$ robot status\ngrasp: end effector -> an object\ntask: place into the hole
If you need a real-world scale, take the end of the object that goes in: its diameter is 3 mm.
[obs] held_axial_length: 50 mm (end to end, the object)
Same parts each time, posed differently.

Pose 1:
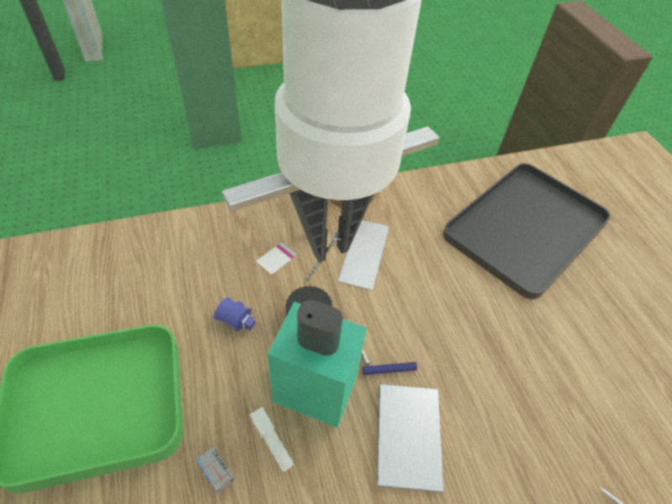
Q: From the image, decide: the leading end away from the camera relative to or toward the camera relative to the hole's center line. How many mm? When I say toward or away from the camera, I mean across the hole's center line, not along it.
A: Away, 9.4 mm

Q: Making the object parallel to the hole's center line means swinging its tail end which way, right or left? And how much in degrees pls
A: Left, 27.1 degrees
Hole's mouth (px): [309, 316]
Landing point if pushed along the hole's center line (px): [303, 305]
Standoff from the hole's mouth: 28.9 mm

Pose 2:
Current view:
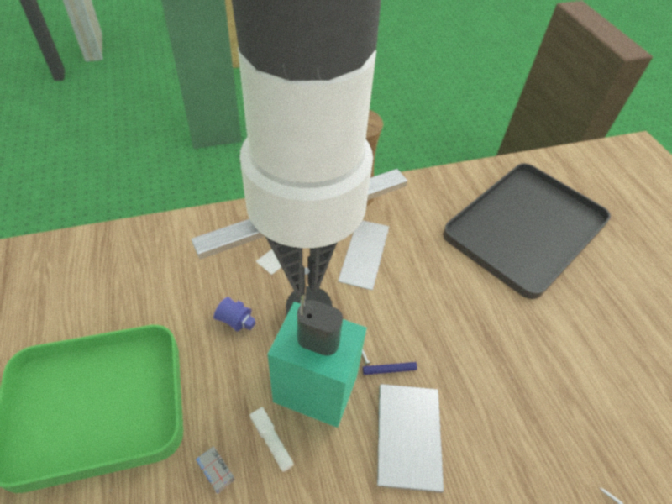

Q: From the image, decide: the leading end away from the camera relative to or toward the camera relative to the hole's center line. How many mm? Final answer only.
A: Toward, 2.0 mm

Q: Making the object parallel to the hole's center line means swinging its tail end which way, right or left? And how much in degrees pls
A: Left, 1.9 degrees
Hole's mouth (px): [309, 316]
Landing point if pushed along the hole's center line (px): [302, 318]
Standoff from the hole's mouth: 2.9 mm

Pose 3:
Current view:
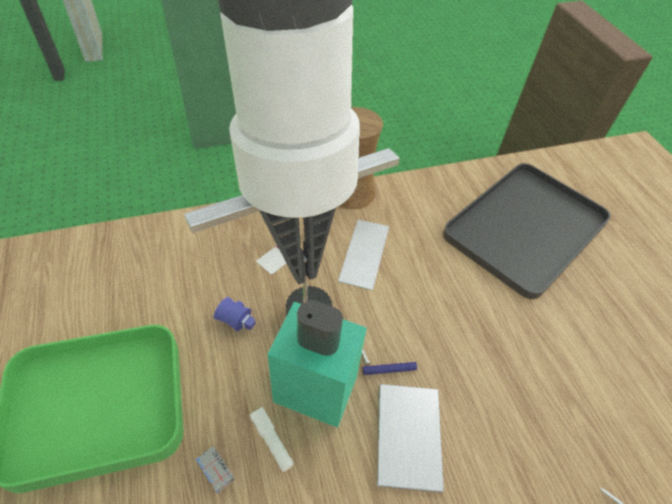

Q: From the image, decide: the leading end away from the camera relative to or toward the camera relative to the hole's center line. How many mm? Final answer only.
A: Away, 3.4 mm

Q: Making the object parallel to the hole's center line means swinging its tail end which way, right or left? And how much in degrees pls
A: Right, 2.2 degrees
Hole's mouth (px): [309, 316]
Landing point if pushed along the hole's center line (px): [305, 312]
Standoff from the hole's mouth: 9.8 mm

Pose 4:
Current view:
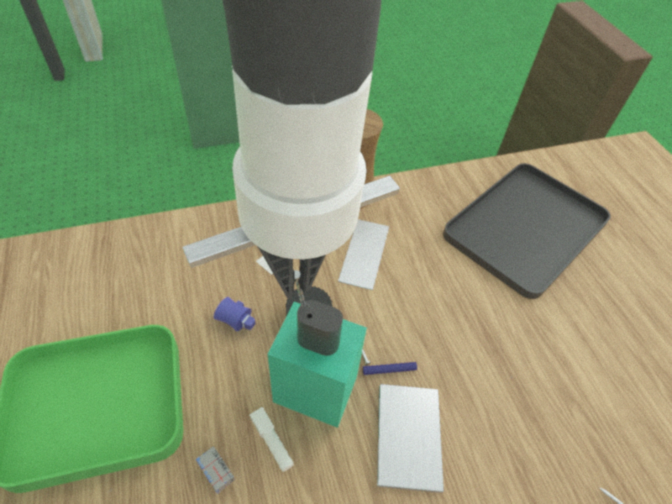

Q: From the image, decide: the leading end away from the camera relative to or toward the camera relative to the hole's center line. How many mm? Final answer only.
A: Away, 6.9 mm

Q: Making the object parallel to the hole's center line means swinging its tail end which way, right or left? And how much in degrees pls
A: Right, 7.4 degrees
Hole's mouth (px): [309, 316]
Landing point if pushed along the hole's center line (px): [304, 308]
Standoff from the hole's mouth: 0.2 mm

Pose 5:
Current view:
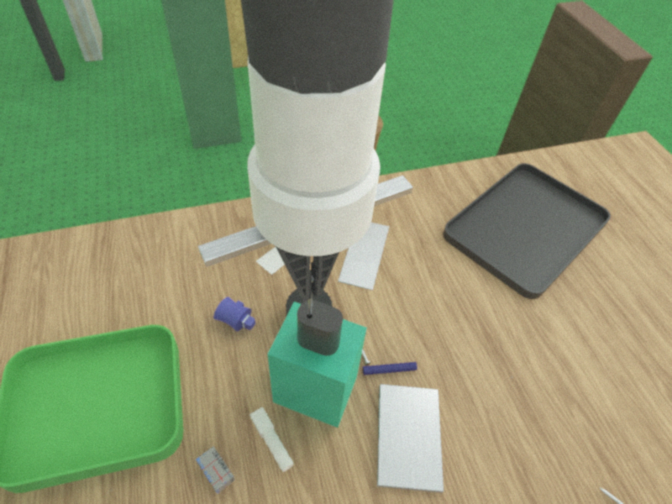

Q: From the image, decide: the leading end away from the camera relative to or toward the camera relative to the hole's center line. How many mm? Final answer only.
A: 0.0 mm

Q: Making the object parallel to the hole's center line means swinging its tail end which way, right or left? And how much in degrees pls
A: 0.0 degrees
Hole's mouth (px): [309, 316]
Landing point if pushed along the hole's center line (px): [309, 316]
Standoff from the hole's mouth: 0.2 mm

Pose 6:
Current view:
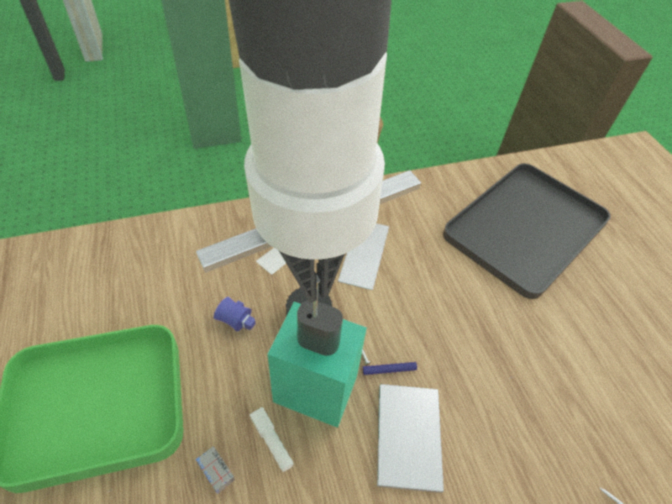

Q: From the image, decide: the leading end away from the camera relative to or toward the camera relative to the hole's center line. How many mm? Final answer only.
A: Toward, 7.7 mm

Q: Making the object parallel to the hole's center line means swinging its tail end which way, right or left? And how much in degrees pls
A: Left, 0.3 degrees
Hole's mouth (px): [309, 316]
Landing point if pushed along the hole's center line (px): [314, 325]
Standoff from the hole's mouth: 10.0 mm

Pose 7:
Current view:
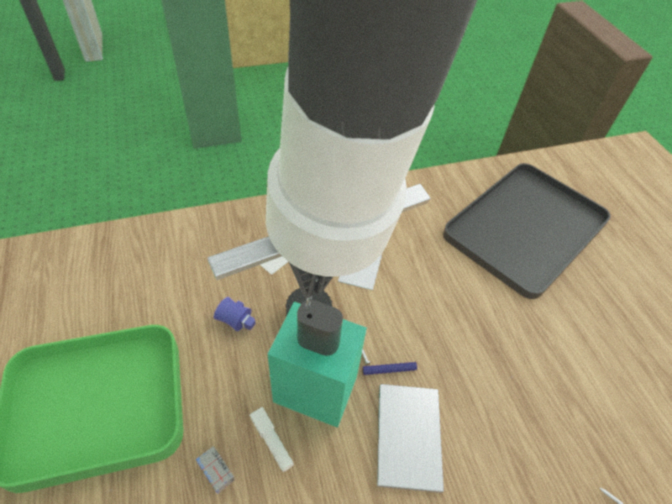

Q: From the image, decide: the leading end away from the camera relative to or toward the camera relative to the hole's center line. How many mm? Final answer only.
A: Away, 2.4 mm

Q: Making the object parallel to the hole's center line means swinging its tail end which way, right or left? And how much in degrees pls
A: Left, 5.2 degrees
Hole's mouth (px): [309, 316]
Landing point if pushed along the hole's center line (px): [306, 313]
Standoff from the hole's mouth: 7.9 mm

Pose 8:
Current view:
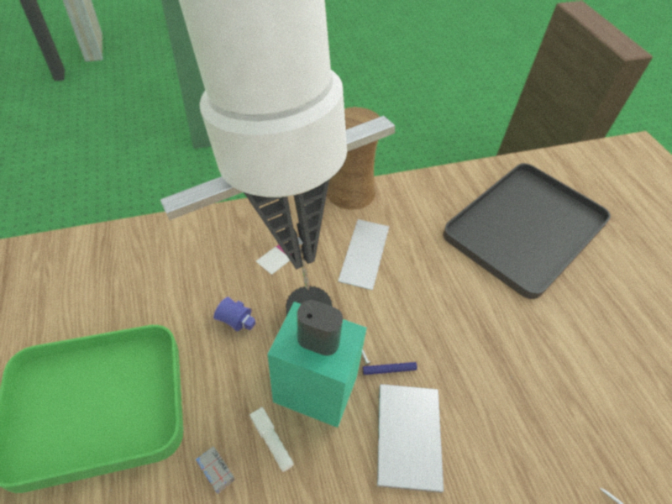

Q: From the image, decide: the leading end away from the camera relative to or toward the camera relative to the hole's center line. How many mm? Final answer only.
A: Away, 0.5 mm

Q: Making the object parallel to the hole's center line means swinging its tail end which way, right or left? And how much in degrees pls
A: Right, 7.5 degrees
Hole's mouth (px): [309, 316]
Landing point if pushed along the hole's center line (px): [307, 315]
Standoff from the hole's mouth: 34.5 mm
